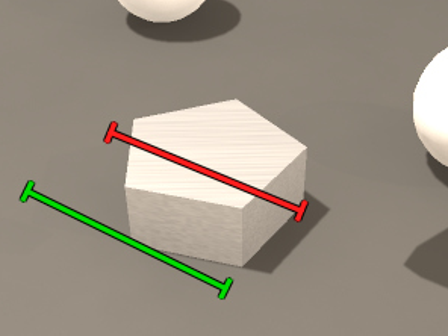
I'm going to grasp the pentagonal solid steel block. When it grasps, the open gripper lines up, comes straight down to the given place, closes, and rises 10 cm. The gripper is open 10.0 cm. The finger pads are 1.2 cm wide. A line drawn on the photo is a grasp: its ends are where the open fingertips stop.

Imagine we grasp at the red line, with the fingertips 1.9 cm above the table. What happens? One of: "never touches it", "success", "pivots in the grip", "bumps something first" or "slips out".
success
